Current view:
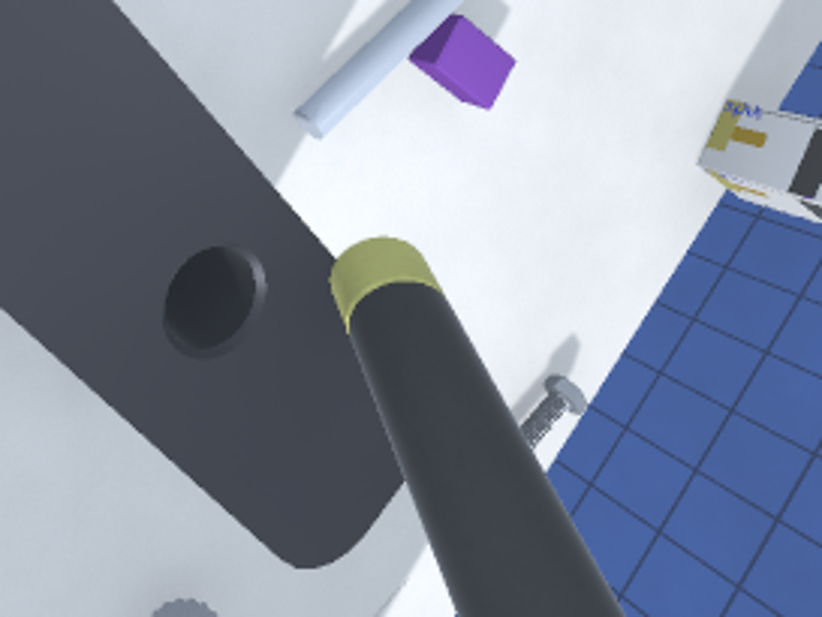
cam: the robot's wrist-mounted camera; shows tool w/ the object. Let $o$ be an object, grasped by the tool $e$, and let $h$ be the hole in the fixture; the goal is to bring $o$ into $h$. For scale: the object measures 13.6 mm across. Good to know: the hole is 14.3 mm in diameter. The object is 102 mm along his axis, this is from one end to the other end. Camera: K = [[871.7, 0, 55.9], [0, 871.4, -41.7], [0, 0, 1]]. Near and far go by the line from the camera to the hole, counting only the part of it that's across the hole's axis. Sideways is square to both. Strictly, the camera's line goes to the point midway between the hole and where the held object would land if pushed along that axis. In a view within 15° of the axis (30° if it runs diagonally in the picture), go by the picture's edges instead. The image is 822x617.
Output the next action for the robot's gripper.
Swing the object's rear end 24.6 degrees toward the top of the picture and 12.0 degrees further from the camera, pivoting on its leading end. Shift the object 16 mm toward the bottom of the picture and 19 mm nearer to the camera. Then push it straight in.
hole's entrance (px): x=215, y=301
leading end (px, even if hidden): x=376, y=272
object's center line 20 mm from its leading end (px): x=428, y=381
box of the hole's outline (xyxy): [168, 249, 259, 352]
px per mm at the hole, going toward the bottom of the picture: 7.6
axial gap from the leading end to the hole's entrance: 3 mm
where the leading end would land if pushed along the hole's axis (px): x=363, y=264
